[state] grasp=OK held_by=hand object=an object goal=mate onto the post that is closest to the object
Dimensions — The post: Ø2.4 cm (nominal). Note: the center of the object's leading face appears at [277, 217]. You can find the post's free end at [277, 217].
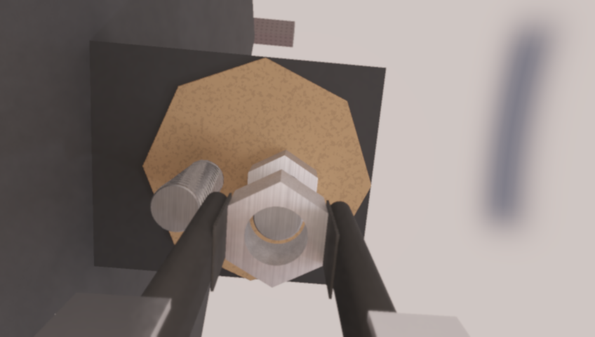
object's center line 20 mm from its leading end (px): [276, 236]
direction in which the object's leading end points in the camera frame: [-0.03, -0.23, 0.97]
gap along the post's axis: 7.9 mm
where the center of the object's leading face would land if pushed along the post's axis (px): [278, 212]
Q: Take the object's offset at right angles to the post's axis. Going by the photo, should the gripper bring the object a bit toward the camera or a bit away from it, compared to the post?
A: A bit away from the camera, 2.7 mm.
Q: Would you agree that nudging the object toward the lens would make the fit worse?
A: Yes
